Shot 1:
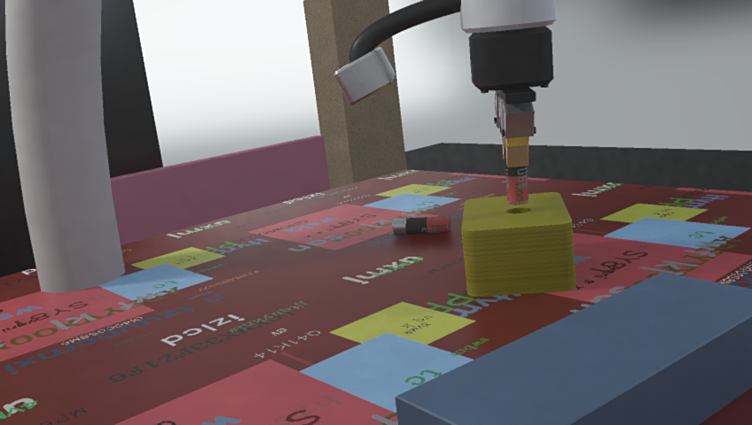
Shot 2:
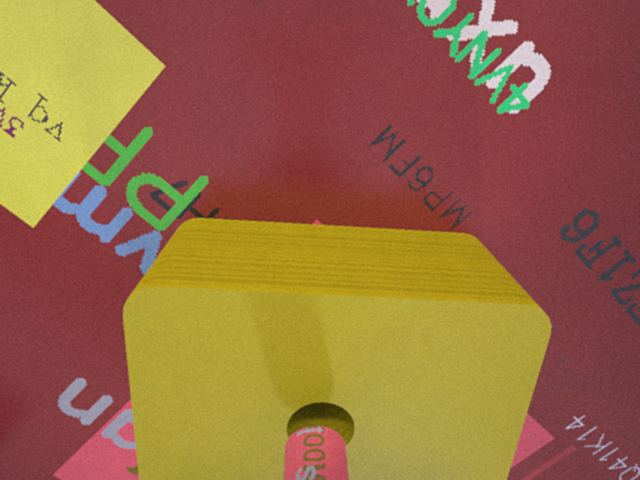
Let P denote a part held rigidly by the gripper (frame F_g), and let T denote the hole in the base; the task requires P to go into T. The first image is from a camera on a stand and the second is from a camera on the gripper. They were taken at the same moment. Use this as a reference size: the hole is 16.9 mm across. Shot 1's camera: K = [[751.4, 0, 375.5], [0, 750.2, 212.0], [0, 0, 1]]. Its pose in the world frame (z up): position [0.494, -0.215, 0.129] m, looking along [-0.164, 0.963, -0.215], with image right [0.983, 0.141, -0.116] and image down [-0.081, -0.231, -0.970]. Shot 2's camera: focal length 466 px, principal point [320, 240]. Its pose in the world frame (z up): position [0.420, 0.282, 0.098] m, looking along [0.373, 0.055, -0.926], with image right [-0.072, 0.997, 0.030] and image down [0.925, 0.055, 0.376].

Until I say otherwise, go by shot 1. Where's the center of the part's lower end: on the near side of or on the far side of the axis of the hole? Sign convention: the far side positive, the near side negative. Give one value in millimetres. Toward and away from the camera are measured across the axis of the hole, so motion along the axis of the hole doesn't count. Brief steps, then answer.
Shot 1: leading end at [518, 202], hole at [518, 210]
Shot 2: leading end at [315, 447], hole at [320, 429]
Let g be the gap along the axis, d the offset away from shot 1's camera, and s the offset to the right in shot 1
s ≈ 0.1 mm
In shot 1 it looks 5.4 mm out along the axis: 0.97 g + 0.23 d = 5.4
In shot 2 it looks -1.4 mm across the axis (right is positive): 0.99 d - 0.13 s = -1.4
Solving: g = 5.9 mm, d = -1.4 mm
=> -1.4
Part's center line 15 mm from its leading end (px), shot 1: [516, 181]
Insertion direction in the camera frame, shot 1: [0.12, 0.97, 0.22]
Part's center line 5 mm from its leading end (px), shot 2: [315, 465]
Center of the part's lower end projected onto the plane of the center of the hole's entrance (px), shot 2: [314, 429]
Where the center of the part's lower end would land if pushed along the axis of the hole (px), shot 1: [518, 211]
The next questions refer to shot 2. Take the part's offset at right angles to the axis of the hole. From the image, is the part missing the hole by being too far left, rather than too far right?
Yes
